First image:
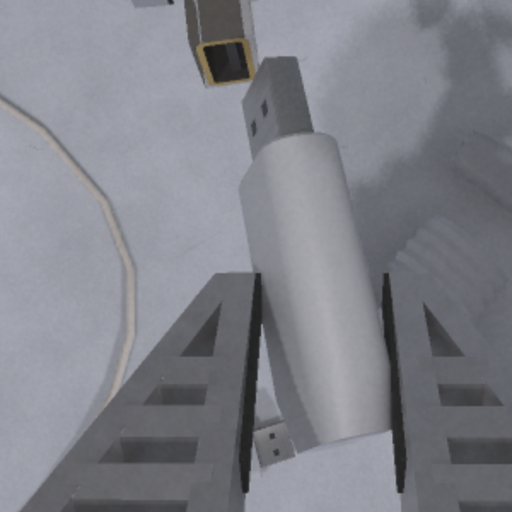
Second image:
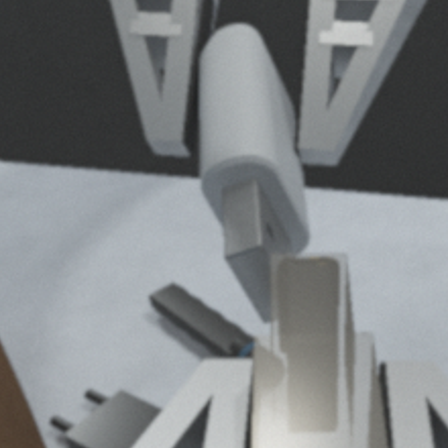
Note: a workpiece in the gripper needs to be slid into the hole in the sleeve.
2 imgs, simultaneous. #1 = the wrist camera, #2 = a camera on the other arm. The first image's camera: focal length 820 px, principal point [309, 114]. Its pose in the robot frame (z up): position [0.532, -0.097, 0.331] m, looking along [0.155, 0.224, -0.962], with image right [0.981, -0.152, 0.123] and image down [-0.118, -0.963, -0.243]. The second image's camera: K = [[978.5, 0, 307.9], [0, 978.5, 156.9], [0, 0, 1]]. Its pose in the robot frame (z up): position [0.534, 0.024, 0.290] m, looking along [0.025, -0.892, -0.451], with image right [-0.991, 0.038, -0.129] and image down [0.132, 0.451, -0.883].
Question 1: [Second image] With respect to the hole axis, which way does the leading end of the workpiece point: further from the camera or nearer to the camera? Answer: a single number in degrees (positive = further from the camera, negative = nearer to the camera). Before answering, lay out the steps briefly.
Leading end at [263, 287]
30 mm back along its center line: [250, 127]
If it were straight, that would be at [263, 143]
The difference has a component of 16.6 px nearer to the camera
At about 6.19 px/mm, that's 16.6 / 6.19 = 2.7 mm
Its back end leans asin(2.7 / 30) = 5° that way, so its leading end points further from the camera
So: 5
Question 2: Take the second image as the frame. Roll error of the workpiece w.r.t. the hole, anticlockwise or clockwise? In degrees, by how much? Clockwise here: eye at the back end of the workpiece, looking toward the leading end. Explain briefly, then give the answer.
Across its leading end, its midline runs from [244, 293] to [281, 281]
Matched to the hole, that would run from [242, 288] to [283, 286]
So it's rolled about 20° clockwise
So: Clockwise, 20 degrees
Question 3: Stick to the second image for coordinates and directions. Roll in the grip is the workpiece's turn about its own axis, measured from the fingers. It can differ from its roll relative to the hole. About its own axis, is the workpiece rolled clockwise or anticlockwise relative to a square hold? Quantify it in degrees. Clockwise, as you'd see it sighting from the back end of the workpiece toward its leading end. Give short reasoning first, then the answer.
Across its leading end, its midline runs from [244, 293] to [281, 281]
Square in the fingers, that would run from [242, 288] to [283, 285]
So it's rolled about 19° clockwise
So: Clockwise, 19 degrees
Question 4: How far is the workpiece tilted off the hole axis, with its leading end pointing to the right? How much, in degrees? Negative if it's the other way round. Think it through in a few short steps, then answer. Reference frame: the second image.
Leading end at [263, 287]
30 mm back along its center line: [250, 127]
If it were straight, that would be at [263, 143]
The difference has a component of 12.6 px to the left
At about 7.31 px/mm, that's 12.6 / 7.31 = 1.7 mm
Its back end leans asin(1.7 / 30) = 3° that way, so its leading end points to the right
So: 3
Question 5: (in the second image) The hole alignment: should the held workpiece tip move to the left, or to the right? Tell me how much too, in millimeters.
Right, 5.0 mm
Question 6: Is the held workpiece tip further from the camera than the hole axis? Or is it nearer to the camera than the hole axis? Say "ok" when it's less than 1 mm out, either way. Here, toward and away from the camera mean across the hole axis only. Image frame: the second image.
ok
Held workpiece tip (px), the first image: [267, 79]
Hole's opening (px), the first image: [227, 63]
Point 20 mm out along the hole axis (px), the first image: [245, 209]
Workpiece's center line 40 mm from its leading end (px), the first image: [333, 392]
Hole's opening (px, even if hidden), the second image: [308, 308]
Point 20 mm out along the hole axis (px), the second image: [303, 201]
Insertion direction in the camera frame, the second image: [0.03, 0.55, -0.83]
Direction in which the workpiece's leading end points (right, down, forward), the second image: [0.09, 0.62, -0.78]
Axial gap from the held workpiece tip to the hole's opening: 3.3 mm
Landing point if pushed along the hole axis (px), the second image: [262, 307]
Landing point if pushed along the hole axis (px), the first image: [264, 56]
